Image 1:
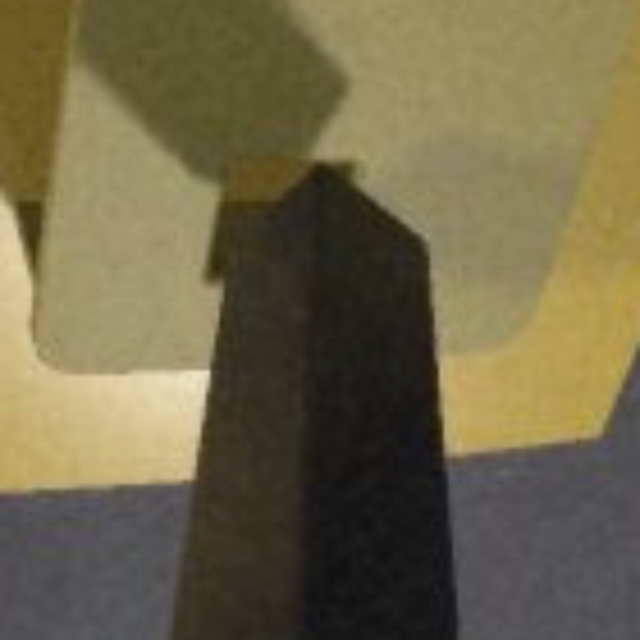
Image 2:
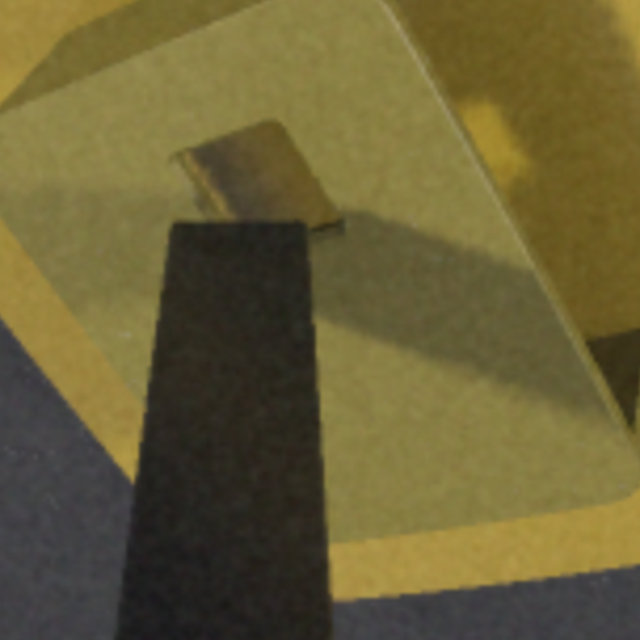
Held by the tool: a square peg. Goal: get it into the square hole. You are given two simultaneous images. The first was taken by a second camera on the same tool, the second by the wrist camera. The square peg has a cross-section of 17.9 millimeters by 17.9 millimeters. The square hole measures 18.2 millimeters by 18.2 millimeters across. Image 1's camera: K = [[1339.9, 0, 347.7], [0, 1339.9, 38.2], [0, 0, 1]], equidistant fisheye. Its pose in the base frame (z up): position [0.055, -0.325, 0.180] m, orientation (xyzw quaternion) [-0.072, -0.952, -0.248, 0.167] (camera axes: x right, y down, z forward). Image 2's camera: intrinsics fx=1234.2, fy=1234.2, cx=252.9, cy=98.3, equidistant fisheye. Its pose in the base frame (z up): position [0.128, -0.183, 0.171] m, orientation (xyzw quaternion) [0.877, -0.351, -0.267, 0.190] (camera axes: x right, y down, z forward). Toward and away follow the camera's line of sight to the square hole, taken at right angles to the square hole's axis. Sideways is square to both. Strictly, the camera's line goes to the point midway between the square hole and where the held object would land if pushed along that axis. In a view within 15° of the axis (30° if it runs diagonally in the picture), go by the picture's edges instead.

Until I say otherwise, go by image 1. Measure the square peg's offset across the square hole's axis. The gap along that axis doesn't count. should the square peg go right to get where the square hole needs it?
no
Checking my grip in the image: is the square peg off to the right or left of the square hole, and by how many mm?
Right, 3.1 mm
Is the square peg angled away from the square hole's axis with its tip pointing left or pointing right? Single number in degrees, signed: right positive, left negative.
+17
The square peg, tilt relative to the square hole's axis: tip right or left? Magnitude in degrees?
Right, 17 degrees
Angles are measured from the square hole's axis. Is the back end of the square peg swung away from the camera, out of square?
No
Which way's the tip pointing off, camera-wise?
Away from the camera.
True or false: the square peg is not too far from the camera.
True
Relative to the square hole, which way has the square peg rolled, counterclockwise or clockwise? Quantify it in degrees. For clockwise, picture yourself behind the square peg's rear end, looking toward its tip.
Clockwise, 30 degrees
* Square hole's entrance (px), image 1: (284, 223)
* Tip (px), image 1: (328, 249)
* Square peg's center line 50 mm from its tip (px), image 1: (317, 534)
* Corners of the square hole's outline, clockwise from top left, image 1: (231, 164), (362, 165), (333, 277), (207, 281)
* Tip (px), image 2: (240, 280)
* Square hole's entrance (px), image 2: (256, 194)
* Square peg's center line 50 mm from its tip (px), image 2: (232, 541)
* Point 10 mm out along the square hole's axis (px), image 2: (231, 238)
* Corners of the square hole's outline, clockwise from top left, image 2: (171, 160), (275, 123), (342, 228), (238, 258)
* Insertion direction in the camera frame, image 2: [0.34, -0.52, 0.79]
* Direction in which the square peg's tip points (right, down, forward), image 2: [0.01, -0.39, 0.92]
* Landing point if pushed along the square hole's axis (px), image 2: (272, 221)
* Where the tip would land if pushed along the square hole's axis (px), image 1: (293, 192)
